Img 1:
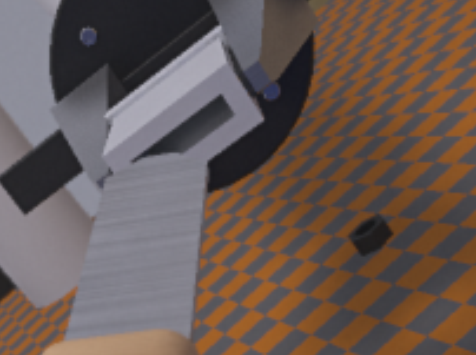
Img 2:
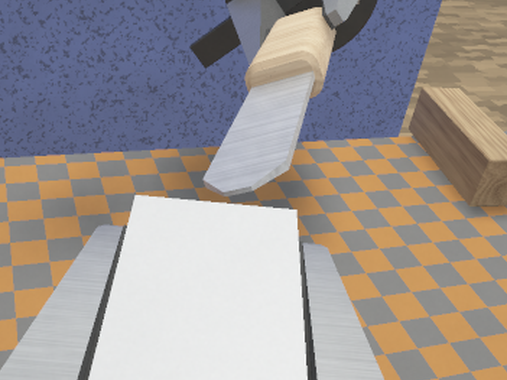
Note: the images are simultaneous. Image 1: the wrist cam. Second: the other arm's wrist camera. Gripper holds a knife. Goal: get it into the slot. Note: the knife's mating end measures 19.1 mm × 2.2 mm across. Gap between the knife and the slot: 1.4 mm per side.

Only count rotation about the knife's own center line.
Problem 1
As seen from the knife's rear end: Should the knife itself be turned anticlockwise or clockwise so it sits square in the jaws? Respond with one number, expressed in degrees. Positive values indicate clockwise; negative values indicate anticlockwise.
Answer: +17

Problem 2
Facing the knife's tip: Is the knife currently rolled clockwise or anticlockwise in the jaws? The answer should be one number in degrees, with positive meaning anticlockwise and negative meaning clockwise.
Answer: -17

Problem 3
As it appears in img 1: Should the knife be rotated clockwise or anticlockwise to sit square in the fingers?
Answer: Clockwise
